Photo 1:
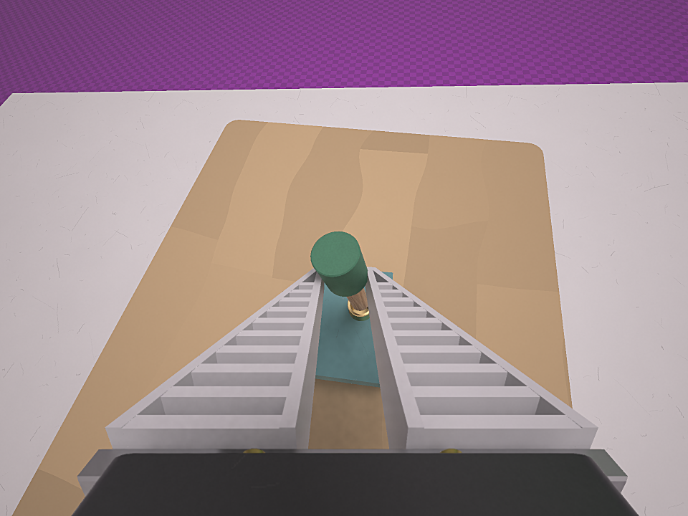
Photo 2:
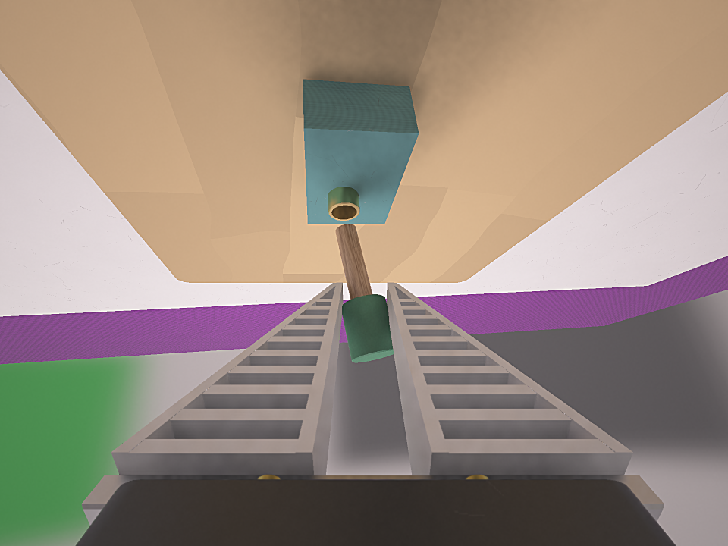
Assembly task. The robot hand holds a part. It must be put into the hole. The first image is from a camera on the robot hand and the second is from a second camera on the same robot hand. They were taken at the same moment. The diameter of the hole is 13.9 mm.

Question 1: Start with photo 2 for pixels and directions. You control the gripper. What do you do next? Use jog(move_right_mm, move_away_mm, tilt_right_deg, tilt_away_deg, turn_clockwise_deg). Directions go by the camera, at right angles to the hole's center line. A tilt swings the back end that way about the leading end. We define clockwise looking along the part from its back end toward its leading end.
jog(-0.1, 3.2, -8, 0, 0)
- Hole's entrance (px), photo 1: [360, 303]
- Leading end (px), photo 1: [360, 302]
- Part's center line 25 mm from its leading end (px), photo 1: [352, 287]
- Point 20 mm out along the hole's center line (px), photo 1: [359, 292]
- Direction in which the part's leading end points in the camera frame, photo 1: [0.22, 0.44, 0.87]
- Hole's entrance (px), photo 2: [344, 212]
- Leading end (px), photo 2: [345, 229]
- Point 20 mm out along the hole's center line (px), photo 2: [346, 245]
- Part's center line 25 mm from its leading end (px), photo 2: [355, 272]
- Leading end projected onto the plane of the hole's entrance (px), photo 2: [344, 209]
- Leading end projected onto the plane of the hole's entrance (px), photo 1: [360, 308]
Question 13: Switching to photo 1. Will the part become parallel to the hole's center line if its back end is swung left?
No
